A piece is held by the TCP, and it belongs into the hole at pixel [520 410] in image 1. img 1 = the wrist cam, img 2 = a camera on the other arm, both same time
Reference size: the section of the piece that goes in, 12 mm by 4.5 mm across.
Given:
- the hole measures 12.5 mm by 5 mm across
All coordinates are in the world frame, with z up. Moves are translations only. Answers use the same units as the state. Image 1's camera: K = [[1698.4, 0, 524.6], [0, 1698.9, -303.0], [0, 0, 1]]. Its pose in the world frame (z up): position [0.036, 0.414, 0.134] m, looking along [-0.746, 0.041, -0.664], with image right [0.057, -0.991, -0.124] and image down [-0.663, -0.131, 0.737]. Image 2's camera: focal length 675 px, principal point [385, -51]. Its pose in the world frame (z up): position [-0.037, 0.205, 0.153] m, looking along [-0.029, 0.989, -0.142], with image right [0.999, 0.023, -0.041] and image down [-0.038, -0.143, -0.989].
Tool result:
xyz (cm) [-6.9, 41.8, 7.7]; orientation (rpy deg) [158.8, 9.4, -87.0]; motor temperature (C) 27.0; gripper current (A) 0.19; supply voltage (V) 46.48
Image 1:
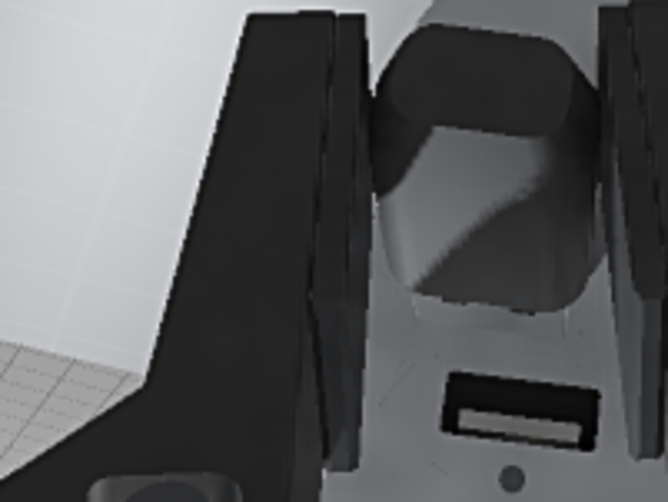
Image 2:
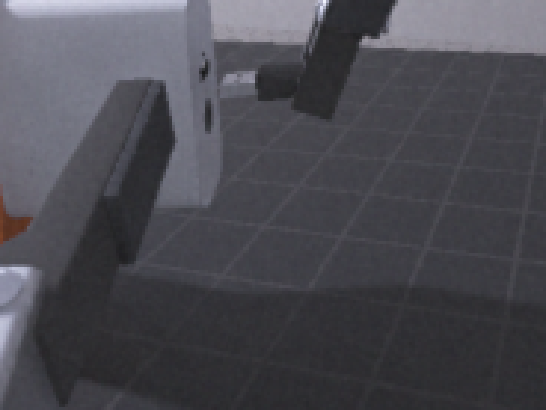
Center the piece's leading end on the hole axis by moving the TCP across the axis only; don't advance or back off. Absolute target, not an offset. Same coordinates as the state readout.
[-6.9, 41.5, 8.4]
